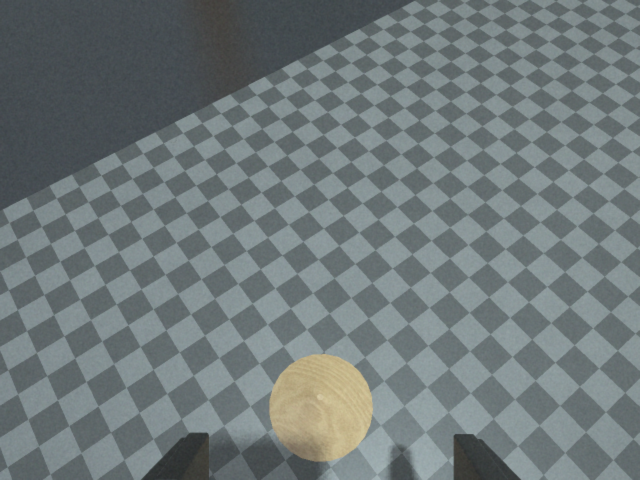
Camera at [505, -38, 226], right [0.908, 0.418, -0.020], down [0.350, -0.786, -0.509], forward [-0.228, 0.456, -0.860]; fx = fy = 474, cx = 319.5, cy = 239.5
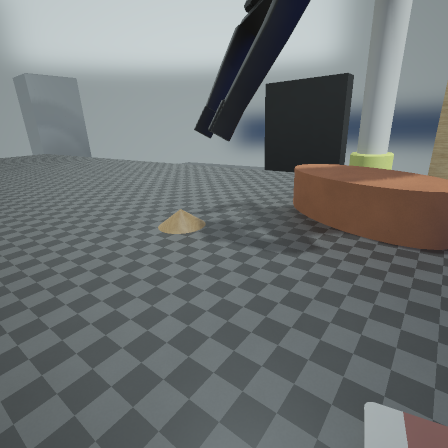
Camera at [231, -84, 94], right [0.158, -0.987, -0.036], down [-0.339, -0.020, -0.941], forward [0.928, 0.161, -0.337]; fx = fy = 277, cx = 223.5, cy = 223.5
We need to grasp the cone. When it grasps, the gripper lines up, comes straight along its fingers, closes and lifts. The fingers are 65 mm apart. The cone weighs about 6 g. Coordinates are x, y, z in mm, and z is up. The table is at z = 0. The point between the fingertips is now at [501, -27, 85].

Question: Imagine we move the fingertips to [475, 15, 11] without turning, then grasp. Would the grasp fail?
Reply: Yes.

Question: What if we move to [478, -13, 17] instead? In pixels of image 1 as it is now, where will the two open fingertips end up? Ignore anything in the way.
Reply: [217, 424] and [373, 425]

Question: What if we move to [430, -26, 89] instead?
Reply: [6, 354] and [224, 354]

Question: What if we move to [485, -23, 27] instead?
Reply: [214, 454] and [383, 455]
